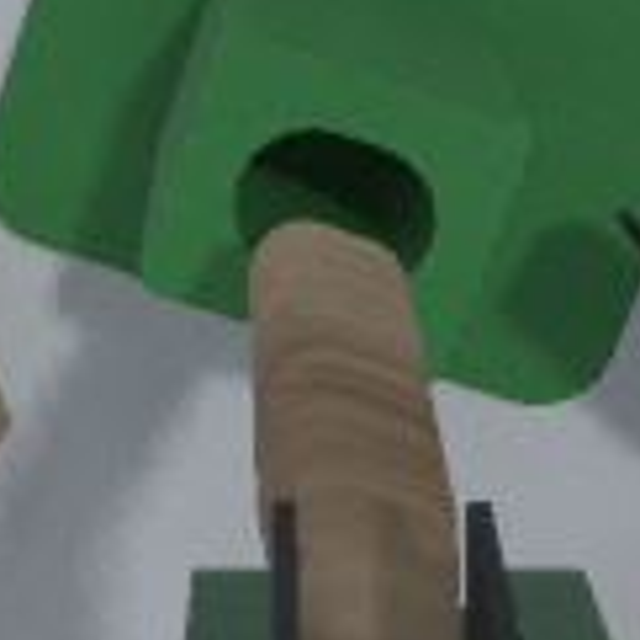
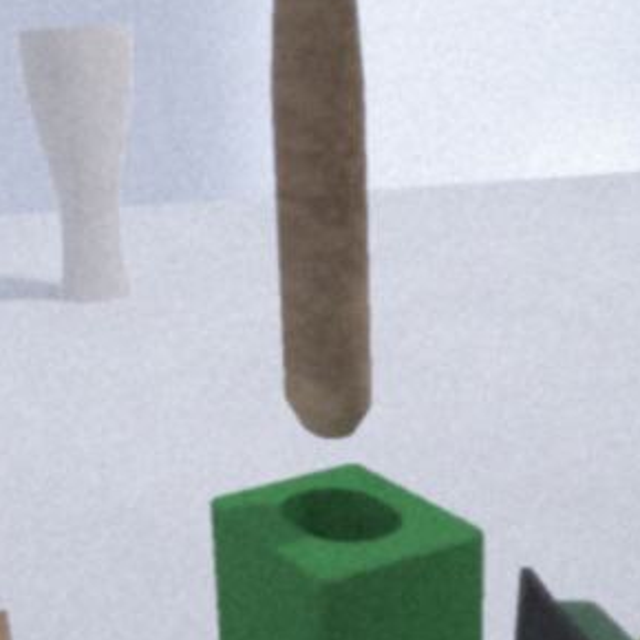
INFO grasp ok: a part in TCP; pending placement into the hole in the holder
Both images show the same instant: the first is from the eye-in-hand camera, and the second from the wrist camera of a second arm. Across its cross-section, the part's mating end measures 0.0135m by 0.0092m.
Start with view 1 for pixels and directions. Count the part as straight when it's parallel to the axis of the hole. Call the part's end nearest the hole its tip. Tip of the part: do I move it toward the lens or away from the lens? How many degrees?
Away from the lens, 1.6°

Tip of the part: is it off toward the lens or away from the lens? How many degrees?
Toward the lens, 1.6°

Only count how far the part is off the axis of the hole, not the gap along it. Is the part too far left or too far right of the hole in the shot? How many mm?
Left, 1 mm

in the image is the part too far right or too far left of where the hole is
too far left
